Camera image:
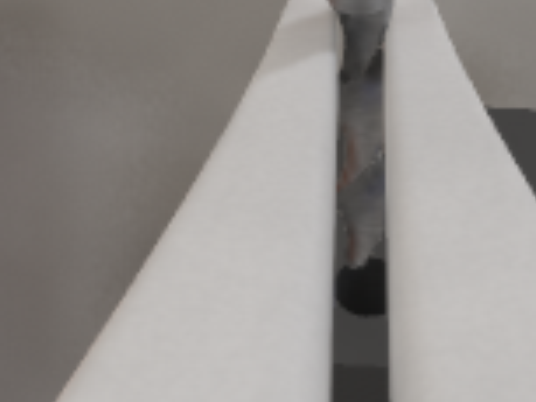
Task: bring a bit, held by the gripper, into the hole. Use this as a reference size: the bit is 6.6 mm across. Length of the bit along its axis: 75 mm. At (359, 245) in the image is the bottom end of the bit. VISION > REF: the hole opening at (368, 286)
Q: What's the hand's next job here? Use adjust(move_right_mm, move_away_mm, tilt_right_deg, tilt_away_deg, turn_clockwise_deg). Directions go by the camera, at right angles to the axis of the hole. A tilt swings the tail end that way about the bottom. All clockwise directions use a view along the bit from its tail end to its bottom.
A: adjust(1.0, -0.6, 0, 0, 0)
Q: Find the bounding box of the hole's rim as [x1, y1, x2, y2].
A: [333, 257, 402, 317]
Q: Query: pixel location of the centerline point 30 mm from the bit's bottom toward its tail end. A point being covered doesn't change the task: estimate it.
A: (359, 71)
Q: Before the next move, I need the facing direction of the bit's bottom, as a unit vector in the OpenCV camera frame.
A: [0.00, 0.69, 0.73]
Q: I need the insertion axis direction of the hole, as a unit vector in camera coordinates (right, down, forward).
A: [0.00, 0.69, 0.73]
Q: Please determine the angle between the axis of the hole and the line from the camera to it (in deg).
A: 32 degrees
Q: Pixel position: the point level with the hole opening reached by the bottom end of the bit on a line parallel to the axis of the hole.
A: (359, 282)
